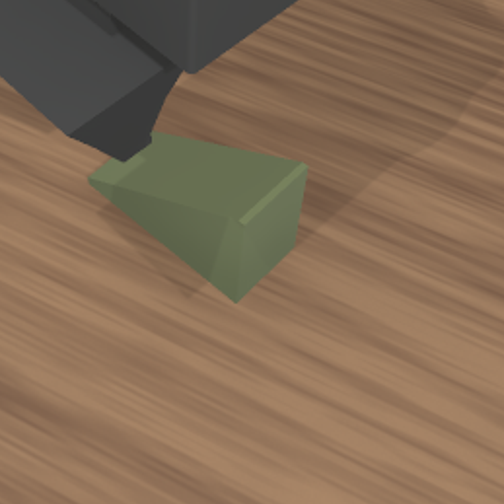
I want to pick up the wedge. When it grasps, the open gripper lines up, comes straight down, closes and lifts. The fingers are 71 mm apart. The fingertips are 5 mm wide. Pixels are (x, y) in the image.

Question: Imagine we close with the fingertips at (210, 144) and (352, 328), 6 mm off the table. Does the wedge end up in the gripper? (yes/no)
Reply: no
